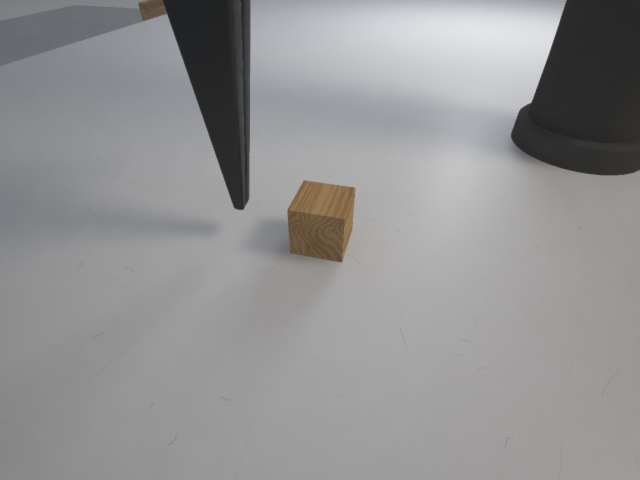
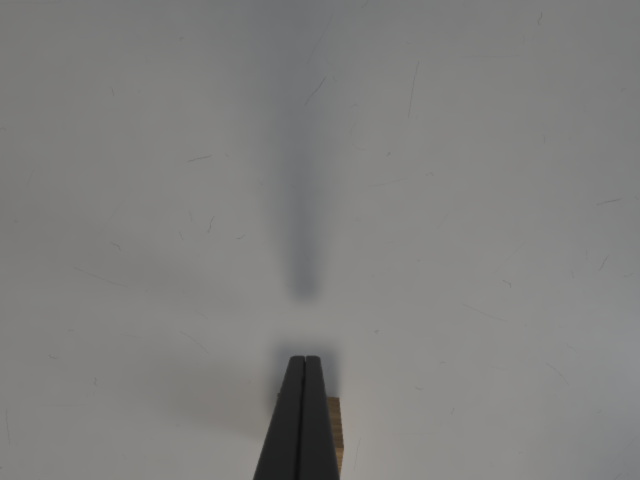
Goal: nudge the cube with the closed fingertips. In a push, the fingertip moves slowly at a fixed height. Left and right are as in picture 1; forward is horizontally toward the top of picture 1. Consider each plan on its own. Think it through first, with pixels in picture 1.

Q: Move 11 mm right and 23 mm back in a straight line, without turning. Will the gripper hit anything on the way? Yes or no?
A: Path of the gripper's tip: (242, 204) to (258, 234)
Height above the table: 18 mm to 18 mm
Nothing is in the way.
Answer: No

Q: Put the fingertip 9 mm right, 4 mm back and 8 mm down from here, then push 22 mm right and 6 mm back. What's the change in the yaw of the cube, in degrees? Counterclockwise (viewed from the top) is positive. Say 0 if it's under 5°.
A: Center of mass: (322, 220)
Path: (259, 222) to (301, 229)
Looking along the push, its line passes 5 mm right of the center of mass.
Pushing on the right turns it counterclockwise.
Answer: 7

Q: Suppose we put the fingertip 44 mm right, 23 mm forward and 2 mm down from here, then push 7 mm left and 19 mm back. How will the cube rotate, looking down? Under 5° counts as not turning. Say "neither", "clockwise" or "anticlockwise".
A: Center of mass: (322, 220)
Path: (328, 185) to (315, 205)
Looking along the push, its line passes 7 mm right of the center of mass.
Pushing on the right turns it counterclockwise.
Answer: anticlockwise
